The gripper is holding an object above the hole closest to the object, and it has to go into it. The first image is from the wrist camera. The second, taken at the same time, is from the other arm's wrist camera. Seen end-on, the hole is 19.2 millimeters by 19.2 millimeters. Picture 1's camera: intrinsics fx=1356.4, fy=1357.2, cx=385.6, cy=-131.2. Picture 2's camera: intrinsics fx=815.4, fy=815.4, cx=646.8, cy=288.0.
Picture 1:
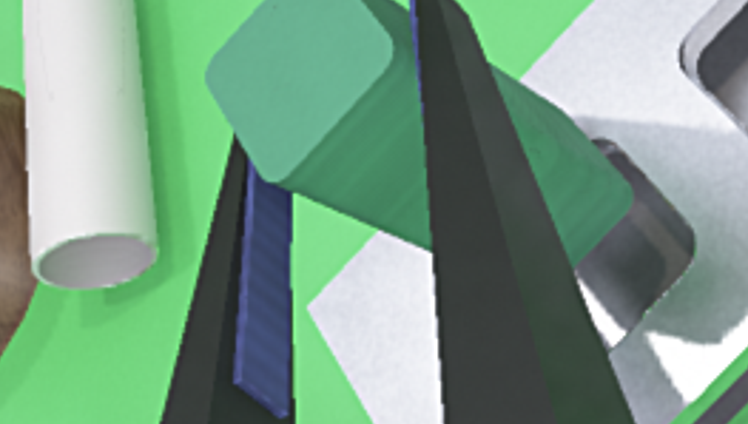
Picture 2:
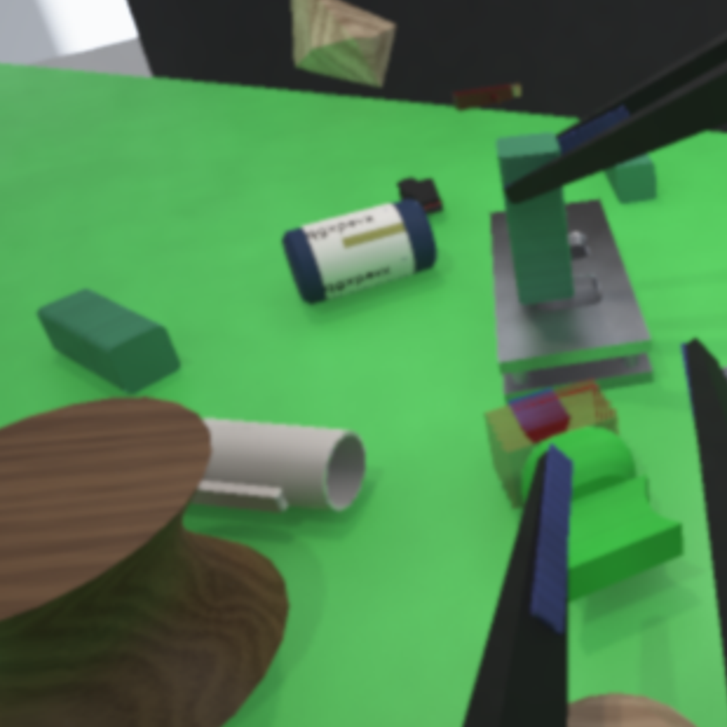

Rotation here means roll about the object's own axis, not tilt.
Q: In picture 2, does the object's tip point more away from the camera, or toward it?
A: Away
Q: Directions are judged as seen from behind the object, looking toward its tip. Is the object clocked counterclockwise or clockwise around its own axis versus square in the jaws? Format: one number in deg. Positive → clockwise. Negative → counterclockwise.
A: -13
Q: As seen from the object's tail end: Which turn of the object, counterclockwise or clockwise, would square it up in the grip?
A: Clockwise
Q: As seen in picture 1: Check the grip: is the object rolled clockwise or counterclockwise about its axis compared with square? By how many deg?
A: Counterclockwise, 13°
